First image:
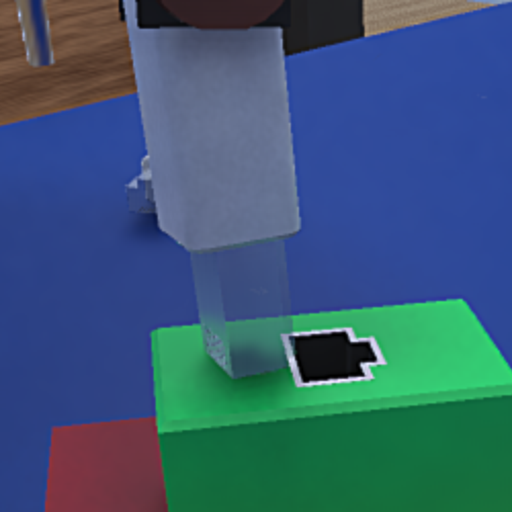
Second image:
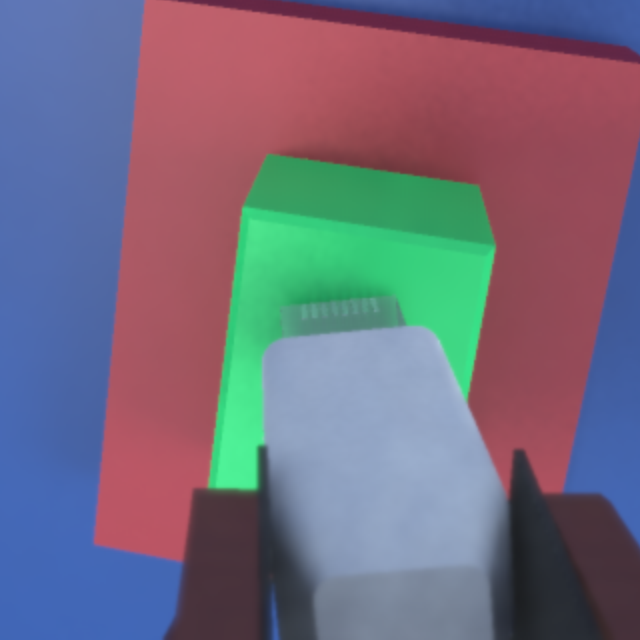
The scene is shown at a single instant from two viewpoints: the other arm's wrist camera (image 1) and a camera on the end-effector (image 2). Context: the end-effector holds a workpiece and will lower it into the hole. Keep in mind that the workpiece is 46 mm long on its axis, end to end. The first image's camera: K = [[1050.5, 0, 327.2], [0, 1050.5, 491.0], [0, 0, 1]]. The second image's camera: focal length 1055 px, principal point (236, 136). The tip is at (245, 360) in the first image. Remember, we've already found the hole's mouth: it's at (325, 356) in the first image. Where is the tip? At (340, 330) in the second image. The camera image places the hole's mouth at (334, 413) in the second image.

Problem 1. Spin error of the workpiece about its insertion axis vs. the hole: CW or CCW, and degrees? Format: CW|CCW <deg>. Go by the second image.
CCW 13
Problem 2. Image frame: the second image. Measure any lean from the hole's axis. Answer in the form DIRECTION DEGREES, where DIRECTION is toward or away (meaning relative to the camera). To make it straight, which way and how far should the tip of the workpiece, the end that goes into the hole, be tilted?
toward 2
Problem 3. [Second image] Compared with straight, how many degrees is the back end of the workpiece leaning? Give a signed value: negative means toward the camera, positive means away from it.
-2°
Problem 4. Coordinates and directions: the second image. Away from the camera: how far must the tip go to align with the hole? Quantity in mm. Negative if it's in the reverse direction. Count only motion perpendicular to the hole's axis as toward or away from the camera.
9.7
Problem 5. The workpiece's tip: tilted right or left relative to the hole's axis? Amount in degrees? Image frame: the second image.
7 degrees left
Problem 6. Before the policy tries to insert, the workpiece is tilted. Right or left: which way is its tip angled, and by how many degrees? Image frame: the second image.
Left, 7 degrees
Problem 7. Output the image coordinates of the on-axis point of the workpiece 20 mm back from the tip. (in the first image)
(222, 186)
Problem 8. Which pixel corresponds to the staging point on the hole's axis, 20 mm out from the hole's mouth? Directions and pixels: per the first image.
(320, 191)
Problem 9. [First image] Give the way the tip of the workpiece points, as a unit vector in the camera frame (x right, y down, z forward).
[0.09, 0.88, 0.46]
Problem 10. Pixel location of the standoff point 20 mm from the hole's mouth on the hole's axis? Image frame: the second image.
(321, 525)
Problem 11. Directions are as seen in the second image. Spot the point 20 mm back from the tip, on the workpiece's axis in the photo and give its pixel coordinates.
(360, 425)
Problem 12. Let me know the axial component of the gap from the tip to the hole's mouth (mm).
0.9
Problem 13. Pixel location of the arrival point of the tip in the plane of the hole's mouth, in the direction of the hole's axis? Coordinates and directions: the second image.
(340, 326)
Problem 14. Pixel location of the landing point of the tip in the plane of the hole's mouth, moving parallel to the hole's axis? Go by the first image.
(245, 367)
